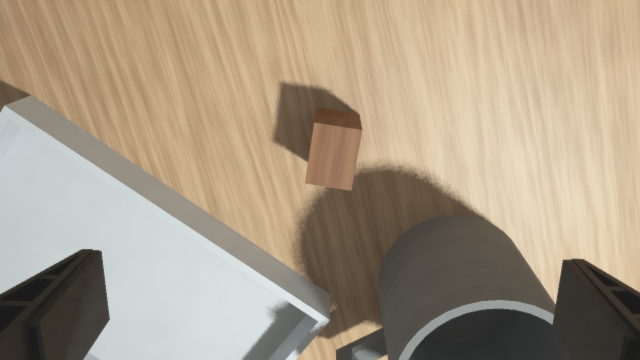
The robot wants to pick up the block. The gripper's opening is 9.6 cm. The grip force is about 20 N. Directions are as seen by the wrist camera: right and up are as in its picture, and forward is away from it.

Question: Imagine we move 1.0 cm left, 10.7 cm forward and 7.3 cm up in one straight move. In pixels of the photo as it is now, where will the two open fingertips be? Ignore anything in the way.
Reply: (179, 53) and (422, 56)

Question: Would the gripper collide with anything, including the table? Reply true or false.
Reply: false

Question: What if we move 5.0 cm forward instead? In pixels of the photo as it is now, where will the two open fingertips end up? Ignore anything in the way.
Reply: (166, 255) and (488, 261)

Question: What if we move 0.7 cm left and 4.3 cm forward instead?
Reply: (135, 258) and (470, 265)
